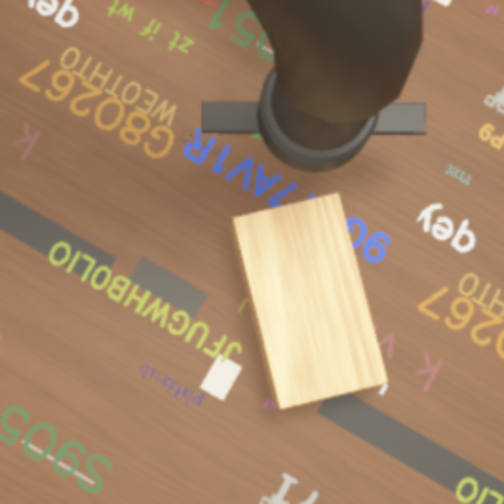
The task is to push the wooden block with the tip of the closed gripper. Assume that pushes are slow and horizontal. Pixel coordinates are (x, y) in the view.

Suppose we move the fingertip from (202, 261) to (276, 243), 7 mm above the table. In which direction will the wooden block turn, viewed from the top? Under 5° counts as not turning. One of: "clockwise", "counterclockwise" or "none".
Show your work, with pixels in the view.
In the view, it goes mostly right.
The center of mass is at (305, 302).
The push's line passes above the center of mass.
Pushing right, above the center of mass, turns it clockwise.
Answer: clockwise
